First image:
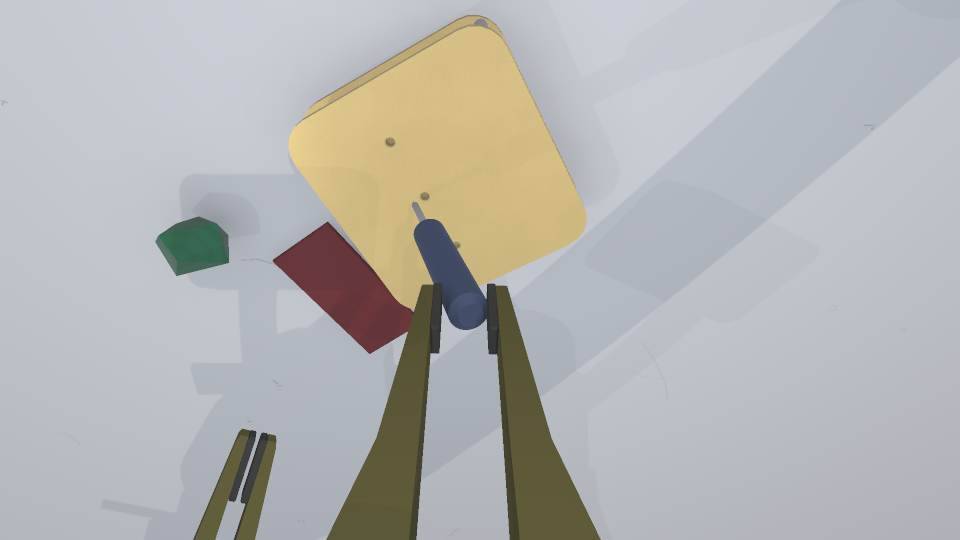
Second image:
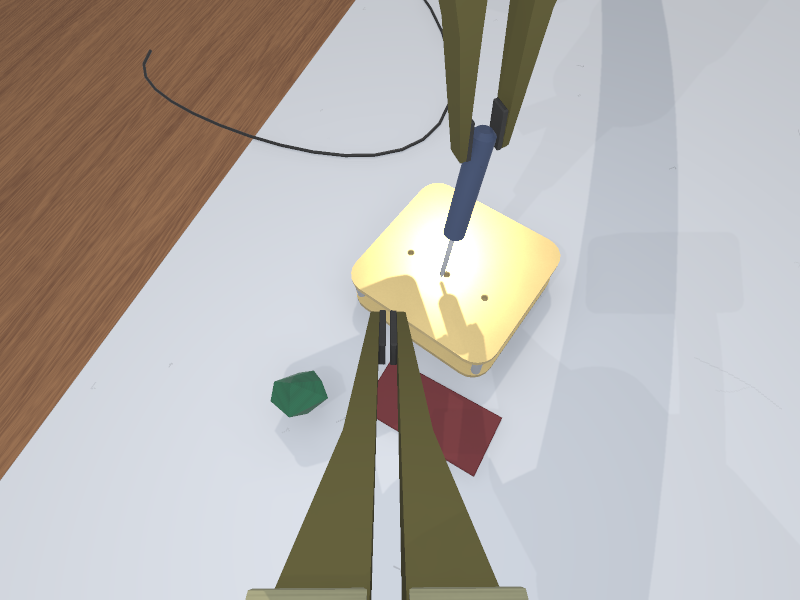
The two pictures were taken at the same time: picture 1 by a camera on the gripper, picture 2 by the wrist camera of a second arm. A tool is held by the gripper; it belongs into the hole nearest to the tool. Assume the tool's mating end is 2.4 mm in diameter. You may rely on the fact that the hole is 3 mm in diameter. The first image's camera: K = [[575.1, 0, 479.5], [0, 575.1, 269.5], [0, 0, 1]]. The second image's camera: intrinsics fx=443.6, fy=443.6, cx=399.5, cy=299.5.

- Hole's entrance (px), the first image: [424, 197]
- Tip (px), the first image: [413, 202]
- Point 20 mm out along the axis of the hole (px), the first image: [421, 222]
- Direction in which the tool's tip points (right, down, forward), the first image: [-0.26, -0.42, 0.87]
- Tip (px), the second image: [440, 277]
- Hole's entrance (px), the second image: [446, 274]
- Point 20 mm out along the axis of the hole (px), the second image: [448, 254]
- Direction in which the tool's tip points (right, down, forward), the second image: [-0.12, 0.60, 0.79]
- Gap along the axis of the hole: 1.7 mm
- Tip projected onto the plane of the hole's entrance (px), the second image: [440, 279]
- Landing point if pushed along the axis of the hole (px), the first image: [413, 200]

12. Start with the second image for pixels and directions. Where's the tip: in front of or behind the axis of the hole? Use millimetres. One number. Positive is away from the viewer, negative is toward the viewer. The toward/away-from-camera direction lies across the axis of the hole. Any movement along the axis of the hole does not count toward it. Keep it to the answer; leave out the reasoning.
-3.1

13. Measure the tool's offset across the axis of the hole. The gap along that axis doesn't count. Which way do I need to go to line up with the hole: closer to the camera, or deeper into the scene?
Deeper into the scene.

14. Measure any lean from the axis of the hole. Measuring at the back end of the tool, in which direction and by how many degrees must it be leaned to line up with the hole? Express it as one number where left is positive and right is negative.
+8°

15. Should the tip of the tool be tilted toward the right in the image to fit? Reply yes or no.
yes

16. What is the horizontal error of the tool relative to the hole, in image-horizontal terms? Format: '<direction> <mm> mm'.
left 2.9 mm

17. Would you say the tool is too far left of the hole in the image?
Yes

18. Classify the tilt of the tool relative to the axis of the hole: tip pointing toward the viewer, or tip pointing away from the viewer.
Toward

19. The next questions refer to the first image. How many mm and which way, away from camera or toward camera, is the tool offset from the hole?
1.9 mm away from the camera.

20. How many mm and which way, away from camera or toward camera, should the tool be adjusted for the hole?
1.9 mm toward the camera.
